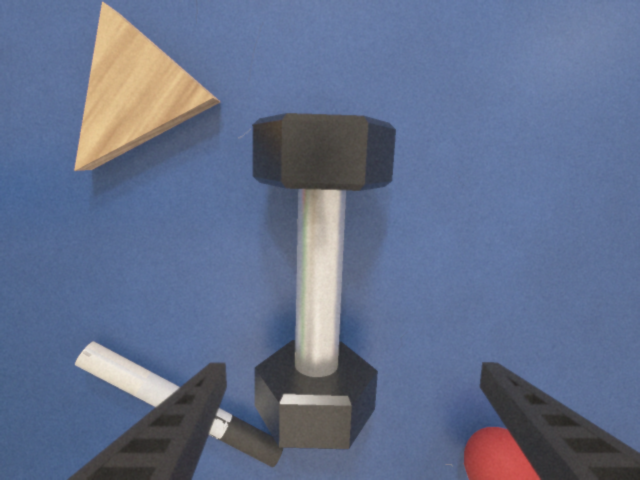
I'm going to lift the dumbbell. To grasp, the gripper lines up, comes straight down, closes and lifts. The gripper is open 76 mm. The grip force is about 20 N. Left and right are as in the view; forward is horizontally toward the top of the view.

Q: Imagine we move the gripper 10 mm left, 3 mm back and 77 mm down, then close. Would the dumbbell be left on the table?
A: Yes.

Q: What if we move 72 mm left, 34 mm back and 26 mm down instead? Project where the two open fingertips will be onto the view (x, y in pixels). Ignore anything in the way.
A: (65, 413) and (259, 413)

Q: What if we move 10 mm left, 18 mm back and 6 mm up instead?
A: (190, 441) and (450, 441)
